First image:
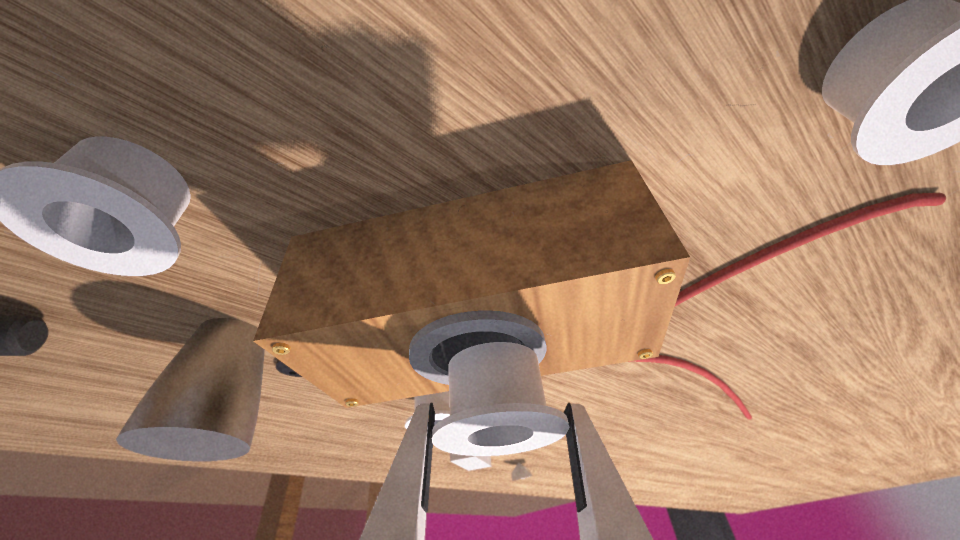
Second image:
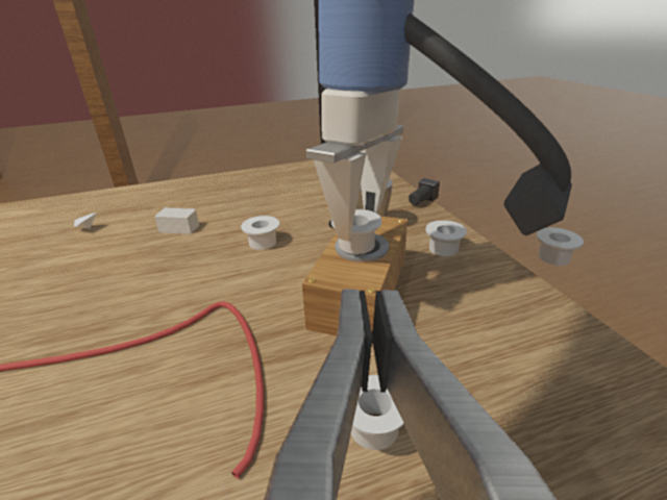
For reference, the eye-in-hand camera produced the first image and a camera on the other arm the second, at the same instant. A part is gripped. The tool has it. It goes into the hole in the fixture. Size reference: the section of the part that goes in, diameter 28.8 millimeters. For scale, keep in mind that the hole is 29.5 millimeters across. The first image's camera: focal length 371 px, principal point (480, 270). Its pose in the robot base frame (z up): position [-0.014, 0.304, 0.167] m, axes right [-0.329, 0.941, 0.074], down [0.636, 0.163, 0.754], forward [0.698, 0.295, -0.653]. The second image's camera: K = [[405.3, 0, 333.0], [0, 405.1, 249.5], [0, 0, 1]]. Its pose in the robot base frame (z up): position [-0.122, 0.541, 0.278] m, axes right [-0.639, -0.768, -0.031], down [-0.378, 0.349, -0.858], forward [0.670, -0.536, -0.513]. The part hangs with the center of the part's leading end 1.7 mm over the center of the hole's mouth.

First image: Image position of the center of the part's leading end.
(493, 364)
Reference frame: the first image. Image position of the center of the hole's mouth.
(478, 357)
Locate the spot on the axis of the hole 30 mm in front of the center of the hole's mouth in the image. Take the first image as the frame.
(486, 459)
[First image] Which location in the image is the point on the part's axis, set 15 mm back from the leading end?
(498, 411)
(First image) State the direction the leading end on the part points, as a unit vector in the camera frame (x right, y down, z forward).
[-0.07, -0.76, 0.65]
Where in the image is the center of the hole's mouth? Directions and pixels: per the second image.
(362, 244)
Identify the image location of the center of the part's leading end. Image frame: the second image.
(356, 244)
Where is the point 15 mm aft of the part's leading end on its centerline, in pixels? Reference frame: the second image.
(356, 228)
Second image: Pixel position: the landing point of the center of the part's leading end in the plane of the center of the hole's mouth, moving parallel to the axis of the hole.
(356, 246)
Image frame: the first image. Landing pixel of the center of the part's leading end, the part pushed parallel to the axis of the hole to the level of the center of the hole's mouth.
(492, 359)
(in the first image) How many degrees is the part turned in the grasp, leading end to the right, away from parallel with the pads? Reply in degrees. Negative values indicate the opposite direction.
-4
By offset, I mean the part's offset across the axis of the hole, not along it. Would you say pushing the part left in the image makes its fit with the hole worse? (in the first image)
No
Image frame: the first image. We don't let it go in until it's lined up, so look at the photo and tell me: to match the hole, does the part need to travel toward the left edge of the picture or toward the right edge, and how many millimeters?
Toward the left edge, 4.5 mm
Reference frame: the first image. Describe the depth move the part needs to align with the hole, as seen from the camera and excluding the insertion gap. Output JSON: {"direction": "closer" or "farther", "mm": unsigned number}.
{"direction": "closer", "mm": 2.5}
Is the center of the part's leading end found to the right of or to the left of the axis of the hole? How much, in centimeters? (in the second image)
0.42 cm left
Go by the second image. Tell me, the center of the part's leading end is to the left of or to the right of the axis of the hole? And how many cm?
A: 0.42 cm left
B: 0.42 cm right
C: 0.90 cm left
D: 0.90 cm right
A
